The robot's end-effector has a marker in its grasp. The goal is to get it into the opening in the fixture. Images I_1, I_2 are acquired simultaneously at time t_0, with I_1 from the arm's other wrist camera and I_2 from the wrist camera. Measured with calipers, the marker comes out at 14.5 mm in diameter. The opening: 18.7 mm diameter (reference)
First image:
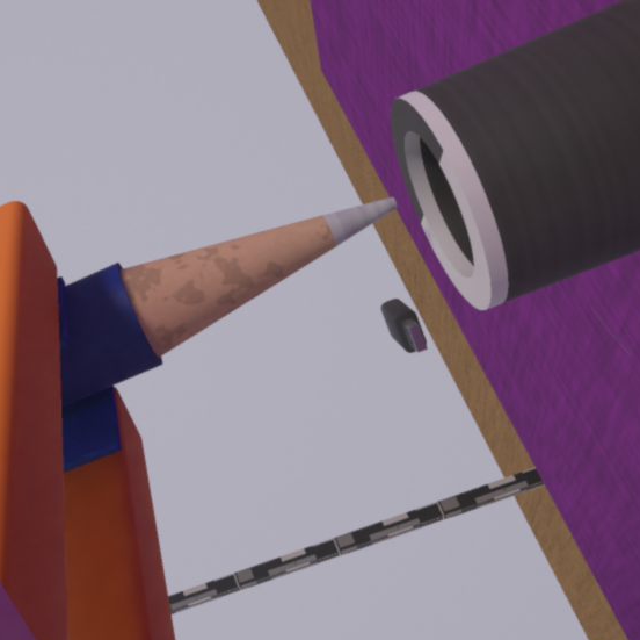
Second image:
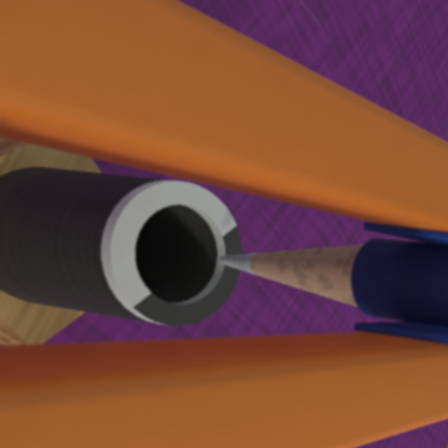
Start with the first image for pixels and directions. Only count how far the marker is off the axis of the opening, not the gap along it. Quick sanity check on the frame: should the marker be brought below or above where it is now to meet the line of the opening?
Below
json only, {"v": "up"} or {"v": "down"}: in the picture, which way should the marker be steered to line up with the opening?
{"v": "down"}
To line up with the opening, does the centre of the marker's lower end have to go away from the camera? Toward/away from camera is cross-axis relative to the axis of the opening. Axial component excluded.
No
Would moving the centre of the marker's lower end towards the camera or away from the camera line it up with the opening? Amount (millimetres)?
Towards, 4.6 mm
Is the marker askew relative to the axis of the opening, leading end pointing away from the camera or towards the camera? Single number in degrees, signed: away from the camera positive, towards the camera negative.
0
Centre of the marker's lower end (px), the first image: [394, 202]
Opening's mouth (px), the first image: [437, 205]
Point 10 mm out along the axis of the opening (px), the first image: [356, 238]
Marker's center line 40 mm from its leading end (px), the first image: [101, 330]
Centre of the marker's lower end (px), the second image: [222, 259]
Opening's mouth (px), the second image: [183, 254]
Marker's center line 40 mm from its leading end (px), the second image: [404, 281]
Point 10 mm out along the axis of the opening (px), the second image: [228, 261]
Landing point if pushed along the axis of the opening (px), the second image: [207, 257]
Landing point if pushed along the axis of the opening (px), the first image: [422, 190]
